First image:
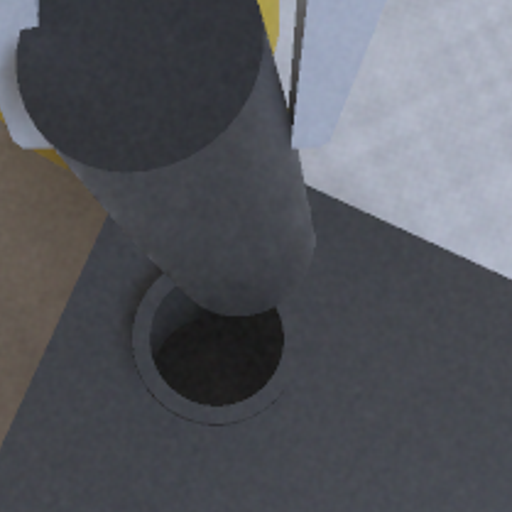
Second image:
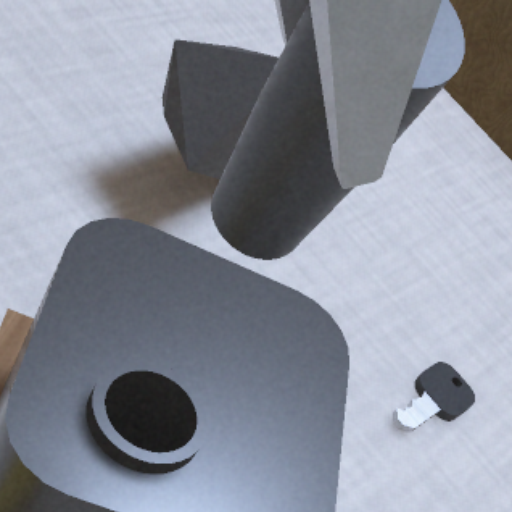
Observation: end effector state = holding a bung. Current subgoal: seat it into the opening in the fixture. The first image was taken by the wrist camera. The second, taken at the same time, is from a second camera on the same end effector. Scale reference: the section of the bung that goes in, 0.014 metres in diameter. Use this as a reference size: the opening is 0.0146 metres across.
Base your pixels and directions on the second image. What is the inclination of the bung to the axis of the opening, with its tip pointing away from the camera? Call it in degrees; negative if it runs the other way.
14.3
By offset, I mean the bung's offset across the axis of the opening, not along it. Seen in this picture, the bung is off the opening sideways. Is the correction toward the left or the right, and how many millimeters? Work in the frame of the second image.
Toward the right, 2 mm
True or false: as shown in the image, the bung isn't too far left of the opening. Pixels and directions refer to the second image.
False
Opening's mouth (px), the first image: (216, 339)
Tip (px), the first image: (241, 245)
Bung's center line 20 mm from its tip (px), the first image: (192, 152)
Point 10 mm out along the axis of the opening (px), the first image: (219, 326)
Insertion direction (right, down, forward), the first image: [0.00, 0.00, 1.00]
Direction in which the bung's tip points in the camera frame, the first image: [0.21, 0.13, 0.97]
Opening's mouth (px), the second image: (151, 410)
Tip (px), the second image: (258, 215)
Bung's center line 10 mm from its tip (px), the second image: (288, 171)
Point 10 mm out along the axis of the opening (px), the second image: (175, 373)
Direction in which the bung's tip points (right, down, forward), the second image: [-0.40, 0.36, 0.84]
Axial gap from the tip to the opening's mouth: 43 mm
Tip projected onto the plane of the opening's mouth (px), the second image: (138, 406)
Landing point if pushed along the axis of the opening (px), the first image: (223, 320)
